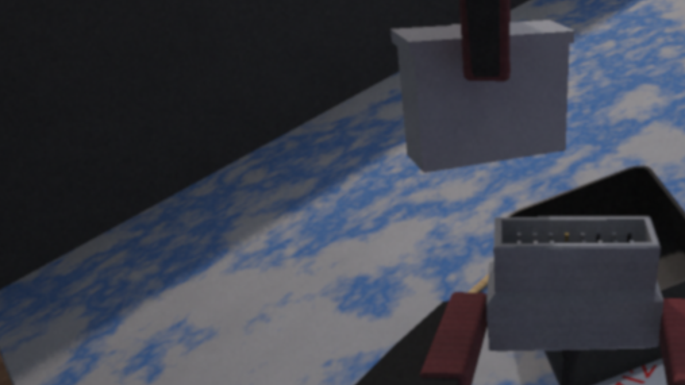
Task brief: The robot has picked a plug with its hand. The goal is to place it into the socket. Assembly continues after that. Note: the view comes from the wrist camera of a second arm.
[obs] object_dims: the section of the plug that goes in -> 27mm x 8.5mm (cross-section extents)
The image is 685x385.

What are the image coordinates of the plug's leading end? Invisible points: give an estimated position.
(488, 153)
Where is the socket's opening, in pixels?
(575, 230)
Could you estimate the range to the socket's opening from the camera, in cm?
13.0 cm
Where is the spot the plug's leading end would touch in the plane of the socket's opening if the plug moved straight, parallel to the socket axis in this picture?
(490, 218)
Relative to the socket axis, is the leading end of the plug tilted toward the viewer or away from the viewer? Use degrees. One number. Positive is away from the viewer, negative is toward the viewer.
-2
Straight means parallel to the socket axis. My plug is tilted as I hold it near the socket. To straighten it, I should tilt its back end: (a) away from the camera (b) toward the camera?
b
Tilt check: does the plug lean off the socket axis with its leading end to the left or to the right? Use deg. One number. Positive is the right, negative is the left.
0
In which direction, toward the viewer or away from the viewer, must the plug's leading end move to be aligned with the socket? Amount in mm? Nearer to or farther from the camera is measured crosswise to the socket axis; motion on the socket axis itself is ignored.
Toward, 4.4 mm
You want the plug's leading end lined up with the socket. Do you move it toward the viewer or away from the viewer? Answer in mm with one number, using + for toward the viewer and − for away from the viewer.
4.4
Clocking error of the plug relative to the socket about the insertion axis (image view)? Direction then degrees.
CCW 25 deg
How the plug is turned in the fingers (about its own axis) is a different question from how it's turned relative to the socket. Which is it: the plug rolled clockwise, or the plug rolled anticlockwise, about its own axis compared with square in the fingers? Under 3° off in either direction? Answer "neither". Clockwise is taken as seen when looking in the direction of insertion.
Anticlockwise
